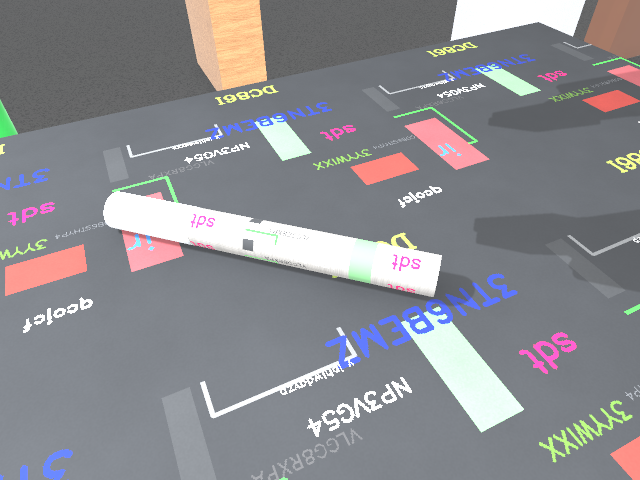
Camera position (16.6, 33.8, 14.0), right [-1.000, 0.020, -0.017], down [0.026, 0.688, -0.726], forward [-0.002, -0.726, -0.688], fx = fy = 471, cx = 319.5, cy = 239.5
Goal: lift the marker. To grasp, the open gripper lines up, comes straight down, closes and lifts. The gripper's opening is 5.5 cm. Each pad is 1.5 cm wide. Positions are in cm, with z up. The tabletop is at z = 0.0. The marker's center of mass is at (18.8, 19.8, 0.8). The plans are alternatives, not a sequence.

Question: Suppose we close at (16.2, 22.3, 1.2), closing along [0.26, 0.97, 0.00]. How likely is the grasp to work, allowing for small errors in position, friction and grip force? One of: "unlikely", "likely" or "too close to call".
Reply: unlikely

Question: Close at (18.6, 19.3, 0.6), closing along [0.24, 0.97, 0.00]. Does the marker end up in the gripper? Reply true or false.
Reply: true

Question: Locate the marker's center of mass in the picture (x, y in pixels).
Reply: (262, 240)
